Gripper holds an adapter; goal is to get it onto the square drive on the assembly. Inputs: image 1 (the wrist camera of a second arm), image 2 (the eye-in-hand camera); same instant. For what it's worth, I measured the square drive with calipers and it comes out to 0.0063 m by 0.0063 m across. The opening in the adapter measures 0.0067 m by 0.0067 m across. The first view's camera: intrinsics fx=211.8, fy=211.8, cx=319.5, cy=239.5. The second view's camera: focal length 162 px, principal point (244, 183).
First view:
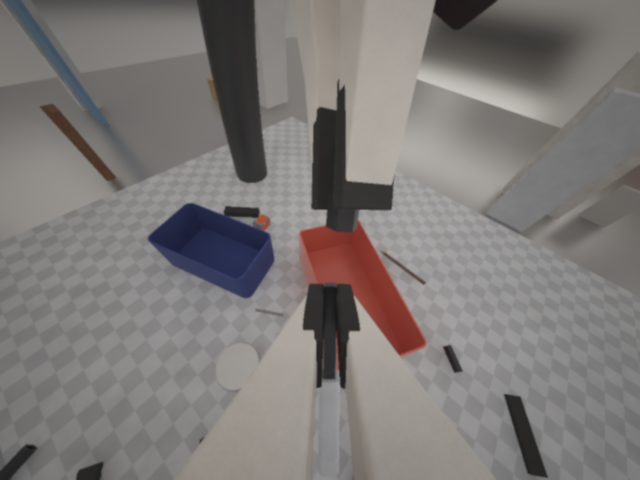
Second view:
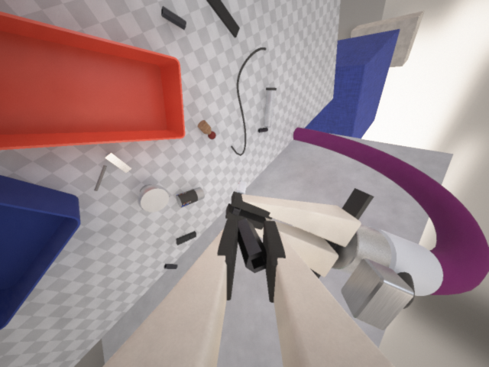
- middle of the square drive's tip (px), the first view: (330, 284)
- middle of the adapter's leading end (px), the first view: (341, 227)
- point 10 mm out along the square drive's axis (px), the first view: (330, 264)
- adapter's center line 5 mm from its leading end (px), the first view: (342, 216)
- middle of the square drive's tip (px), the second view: (235, 212)
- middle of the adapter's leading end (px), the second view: (243, 226)
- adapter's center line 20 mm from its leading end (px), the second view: (250, 243)
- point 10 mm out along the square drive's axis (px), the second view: (234, 217)
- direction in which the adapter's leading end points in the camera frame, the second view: [-0.22, -0.27, 0.94]
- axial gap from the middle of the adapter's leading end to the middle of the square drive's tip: 0.0286 m
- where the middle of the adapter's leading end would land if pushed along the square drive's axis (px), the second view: (244, 211)
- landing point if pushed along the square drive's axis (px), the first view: (340, 289)
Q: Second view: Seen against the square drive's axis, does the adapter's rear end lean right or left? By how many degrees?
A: 16 degrees right
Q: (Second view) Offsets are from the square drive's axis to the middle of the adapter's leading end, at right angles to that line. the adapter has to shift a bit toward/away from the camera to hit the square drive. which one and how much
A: away, 2.7 mm
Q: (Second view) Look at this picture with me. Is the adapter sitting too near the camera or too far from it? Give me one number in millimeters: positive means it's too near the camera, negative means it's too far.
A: +2.7 mm
